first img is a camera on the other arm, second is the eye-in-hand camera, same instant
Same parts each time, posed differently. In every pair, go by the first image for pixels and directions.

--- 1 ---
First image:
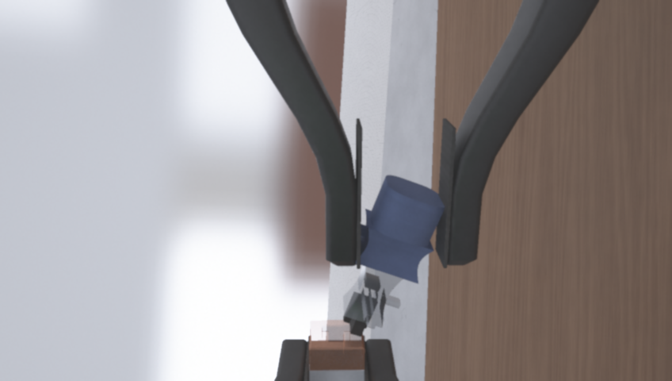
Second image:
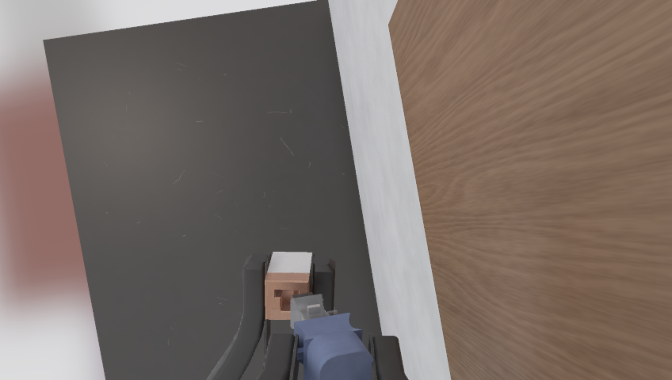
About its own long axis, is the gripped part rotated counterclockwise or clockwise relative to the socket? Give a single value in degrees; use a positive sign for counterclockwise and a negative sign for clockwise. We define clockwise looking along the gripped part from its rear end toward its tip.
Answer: 0.0
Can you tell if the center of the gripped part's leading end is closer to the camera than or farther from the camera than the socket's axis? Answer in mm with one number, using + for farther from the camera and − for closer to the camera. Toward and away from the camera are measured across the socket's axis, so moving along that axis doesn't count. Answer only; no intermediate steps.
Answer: 0
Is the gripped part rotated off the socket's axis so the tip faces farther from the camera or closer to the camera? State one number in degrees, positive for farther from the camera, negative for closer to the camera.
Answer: +1.2
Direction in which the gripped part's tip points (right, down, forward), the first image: [-0.35, 0.89, 0.30]

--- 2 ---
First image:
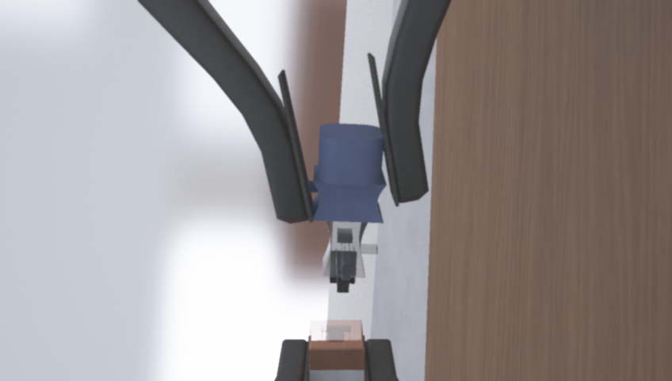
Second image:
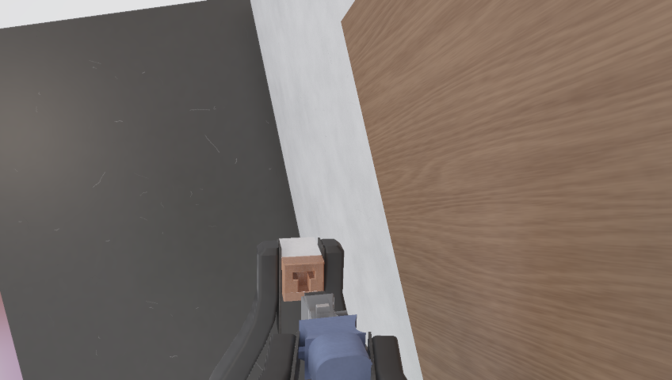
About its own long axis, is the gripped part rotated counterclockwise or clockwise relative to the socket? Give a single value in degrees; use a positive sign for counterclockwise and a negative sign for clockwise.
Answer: +0.1
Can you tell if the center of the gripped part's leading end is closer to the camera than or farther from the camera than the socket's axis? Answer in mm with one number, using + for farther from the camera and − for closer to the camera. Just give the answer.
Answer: 0
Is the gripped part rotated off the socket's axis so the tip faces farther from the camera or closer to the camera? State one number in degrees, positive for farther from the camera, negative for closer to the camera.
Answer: +2.6
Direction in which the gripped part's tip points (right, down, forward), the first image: [-0.05, 0.94, 0.34]

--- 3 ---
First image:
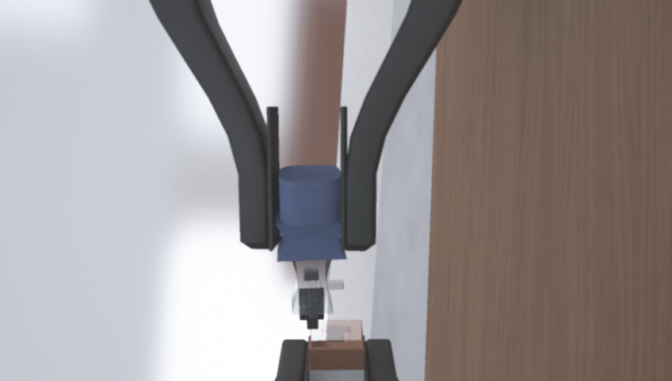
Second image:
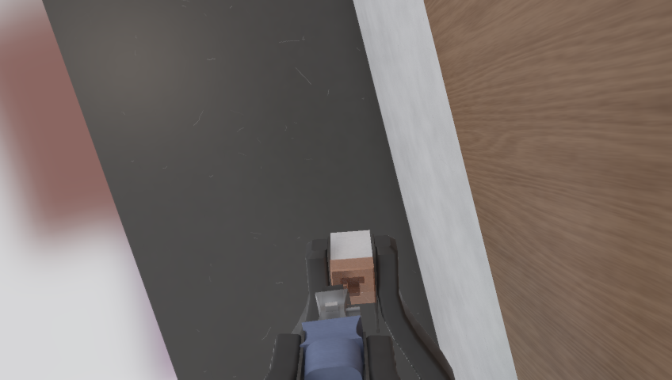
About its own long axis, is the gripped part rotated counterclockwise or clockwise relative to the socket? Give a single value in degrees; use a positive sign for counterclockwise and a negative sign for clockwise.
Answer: +3.7
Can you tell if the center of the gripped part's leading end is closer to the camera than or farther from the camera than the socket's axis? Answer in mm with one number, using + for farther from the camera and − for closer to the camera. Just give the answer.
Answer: 0
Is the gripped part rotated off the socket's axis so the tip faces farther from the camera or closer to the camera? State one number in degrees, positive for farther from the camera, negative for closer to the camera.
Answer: 0.0
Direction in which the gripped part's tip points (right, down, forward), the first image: [0.00, 0.96, 0.29]
